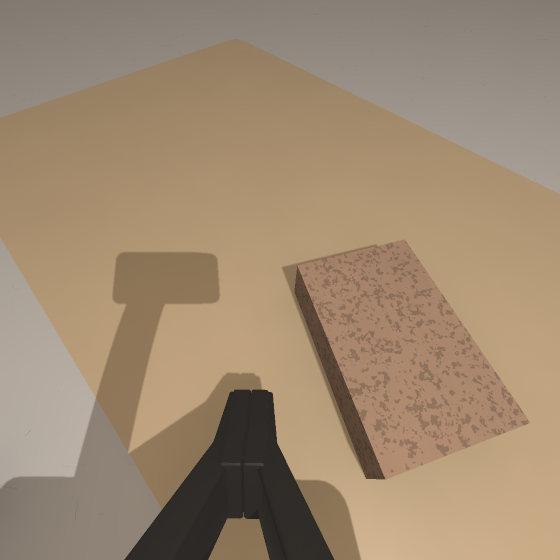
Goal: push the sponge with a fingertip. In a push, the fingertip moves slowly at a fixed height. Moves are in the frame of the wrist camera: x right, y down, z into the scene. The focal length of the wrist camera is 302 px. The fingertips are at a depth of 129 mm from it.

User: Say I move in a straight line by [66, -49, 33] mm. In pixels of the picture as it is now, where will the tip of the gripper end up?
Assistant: [381, 295]

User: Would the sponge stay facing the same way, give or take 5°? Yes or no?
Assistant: No
